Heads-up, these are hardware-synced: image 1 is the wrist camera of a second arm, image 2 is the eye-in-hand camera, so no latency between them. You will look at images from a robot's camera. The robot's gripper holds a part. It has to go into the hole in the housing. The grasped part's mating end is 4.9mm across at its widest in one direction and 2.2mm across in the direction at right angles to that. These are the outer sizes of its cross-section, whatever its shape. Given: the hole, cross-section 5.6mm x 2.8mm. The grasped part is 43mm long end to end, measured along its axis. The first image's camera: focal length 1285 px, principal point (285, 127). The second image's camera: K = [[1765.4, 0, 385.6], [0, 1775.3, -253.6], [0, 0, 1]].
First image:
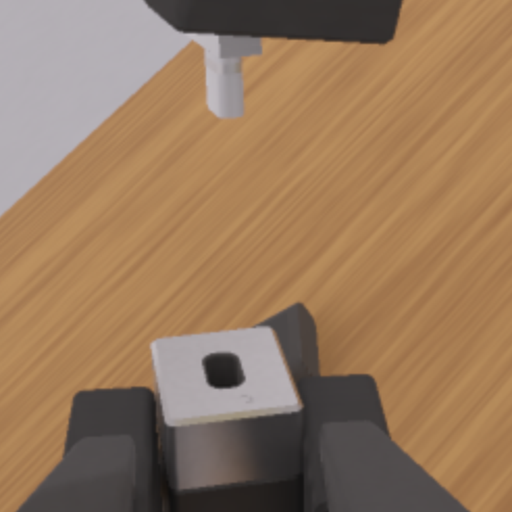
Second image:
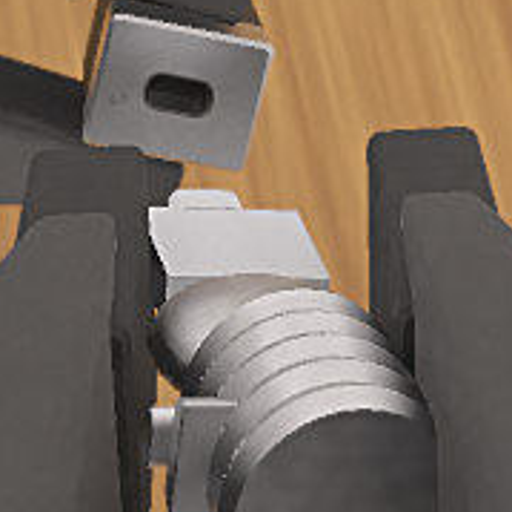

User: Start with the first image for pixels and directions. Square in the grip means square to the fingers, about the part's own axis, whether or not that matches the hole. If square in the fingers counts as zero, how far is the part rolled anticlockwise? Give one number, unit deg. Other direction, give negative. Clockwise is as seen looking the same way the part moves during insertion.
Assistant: -9
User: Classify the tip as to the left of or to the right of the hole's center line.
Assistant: Right
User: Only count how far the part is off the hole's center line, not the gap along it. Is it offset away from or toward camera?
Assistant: Away
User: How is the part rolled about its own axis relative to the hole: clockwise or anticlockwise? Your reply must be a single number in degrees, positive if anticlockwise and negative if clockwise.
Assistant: 7
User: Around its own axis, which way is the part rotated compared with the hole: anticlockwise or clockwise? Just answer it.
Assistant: Anticlockwise
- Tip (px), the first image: (225, 111)
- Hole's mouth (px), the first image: (223, 370)
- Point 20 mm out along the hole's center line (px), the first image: (214, 152)
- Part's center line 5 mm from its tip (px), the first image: (222, 50)
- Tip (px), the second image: (201, 204)
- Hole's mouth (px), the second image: (178, 95)
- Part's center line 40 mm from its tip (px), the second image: (336, 493)
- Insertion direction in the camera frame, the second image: [-0.17, -0.09, 0.98]
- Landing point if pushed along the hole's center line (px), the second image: (183, 110)
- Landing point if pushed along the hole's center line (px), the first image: (235, 364)
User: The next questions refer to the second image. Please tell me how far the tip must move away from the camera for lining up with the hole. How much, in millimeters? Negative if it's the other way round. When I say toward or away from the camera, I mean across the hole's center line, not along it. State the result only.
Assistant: -1
